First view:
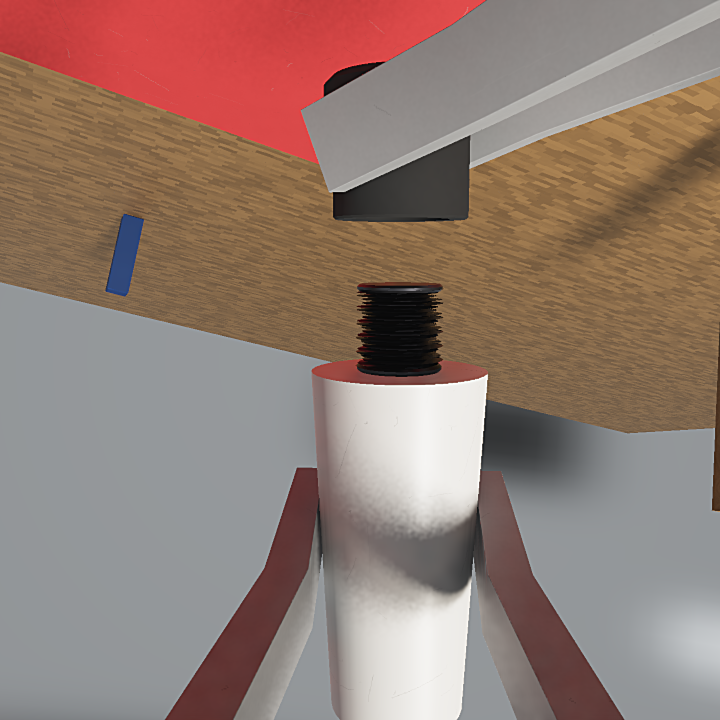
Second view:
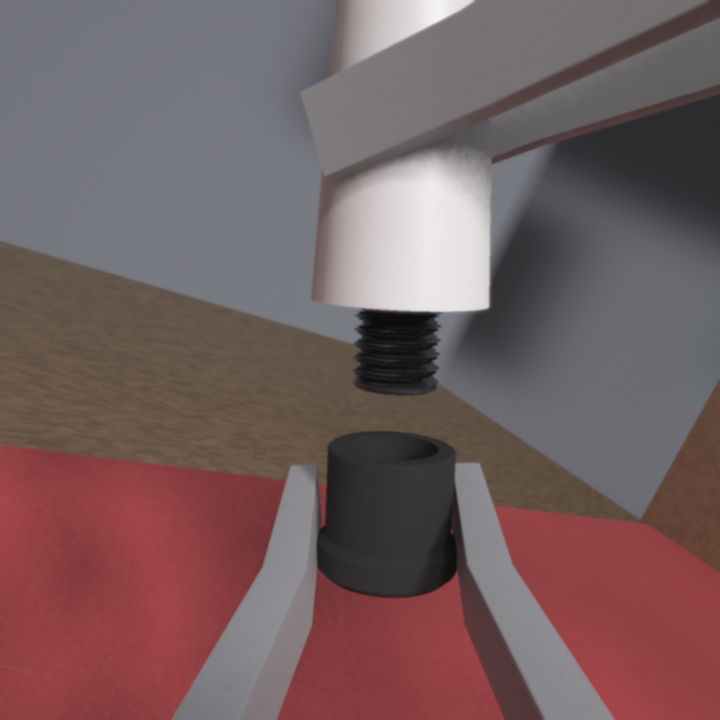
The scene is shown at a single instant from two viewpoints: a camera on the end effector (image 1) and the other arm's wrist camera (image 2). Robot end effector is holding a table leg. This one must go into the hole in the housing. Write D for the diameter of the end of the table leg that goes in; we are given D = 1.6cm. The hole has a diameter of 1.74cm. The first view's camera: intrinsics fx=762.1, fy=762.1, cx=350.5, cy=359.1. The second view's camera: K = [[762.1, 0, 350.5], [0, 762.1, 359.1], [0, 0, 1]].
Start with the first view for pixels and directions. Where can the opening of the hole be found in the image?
(400, 219)
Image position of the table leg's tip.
(399, 283)
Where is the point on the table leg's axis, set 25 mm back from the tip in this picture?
(398, 420)
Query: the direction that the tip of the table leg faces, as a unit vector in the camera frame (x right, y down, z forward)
[0.00, -0.99, -0.14]
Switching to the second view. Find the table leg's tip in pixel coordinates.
(394, 387)
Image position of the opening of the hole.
(391, 446)
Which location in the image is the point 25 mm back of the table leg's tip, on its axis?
(401, 249)
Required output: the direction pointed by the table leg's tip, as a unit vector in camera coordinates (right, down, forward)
[-0.04, 0.99, 0.16]
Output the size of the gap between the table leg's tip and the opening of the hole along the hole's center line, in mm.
11.3
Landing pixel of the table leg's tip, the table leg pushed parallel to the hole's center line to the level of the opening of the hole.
(391, 446)
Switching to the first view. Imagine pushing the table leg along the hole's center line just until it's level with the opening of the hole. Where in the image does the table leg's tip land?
(400, 219)
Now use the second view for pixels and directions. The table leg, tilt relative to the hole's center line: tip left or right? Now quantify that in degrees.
0°
